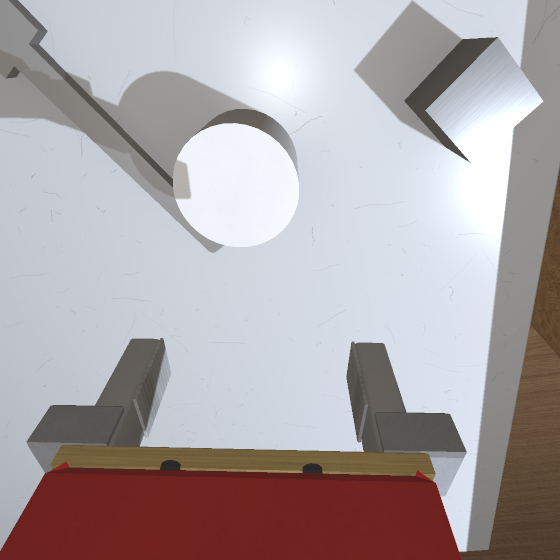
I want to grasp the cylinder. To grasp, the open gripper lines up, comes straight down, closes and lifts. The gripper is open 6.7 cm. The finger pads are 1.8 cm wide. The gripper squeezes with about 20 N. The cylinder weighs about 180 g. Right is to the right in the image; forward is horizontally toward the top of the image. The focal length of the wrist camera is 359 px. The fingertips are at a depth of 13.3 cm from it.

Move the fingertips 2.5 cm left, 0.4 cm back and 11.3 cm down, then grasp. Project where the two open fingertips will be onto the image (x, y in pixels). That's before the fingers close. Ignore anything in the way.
(179, 233) and (284, 234)

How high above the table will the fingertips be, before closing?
3.5 cm

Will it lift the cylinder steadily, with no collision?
No.
